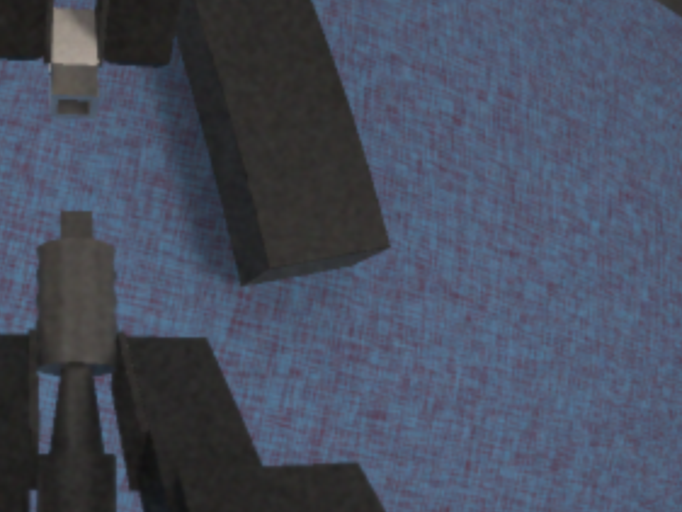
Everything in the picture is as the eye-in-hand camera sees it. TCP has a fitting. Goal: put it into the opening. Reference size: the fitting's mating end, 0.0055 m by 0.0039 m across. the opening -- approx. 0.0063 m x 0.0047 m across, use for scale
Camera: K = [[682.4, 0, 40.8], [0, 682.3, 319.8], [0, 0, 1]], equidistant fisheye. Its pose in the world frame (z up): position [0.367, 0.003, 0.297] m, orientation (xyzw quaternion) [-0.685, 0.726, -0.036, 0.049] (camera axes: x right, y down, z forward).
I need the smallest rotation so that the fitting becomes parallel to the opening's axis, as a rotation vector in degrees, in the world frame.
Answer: [0, 0, 0]
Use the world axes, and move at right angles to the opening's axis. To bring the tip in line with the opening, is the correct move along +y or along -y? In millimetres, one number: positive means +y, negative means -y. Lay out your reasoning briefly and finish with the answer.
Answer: Move right ≈ 0.0 mm, along [-0.06, -1.00, 0.03]
Move to the far side ≈ 0.0 mm, along [-0.21, -0.02, -0.98]
y: 0.0 × -1.0 + 0.0 × -0.02 = 0.0 mm
=> 0.0
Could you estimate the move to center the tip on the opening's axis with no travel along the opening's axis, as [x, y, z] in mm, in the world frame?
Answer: [0.0, 0.0, 0.0]
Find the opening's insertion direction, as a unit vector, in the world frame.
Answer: [0.98, -0.06, -0.21]
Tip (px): (75,216)
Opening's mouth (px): (73,107)
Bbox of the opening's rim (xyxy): [56, 99, 91, 115]
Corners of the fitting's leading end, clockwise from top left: (60,210), (92,211), (90,221), (58,220)
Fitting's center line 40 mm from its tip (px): (77,448)
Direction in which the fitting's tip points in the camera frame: [0.01, -0.95, 0.32]
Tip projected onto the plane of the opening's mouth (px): (73,107)
